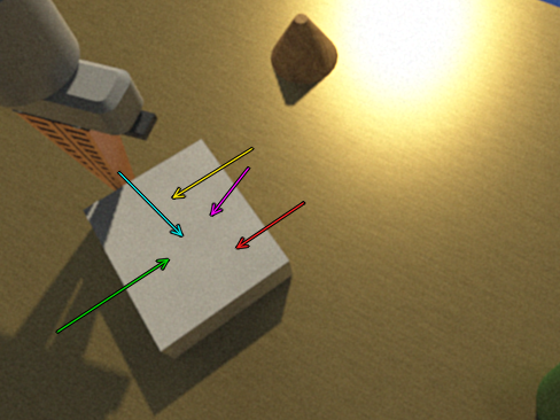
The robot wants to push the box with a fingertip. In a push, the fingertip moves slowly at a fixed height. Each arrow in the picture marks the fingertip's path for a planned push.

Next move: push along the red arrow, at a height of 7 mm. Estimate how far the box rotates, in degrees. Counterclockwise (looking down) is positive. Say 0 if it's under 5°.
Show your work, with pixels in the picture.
The push goes from [303, 203] to [237, 247].
In the picture, it goes mostly left.
The center of mass is at [188, 242]. Projected to the push's height, it's at [191, 245].
The push's line passes below the center of mass.
Pushing left, below the center of mass, turns it clockwise.
Answer: -12
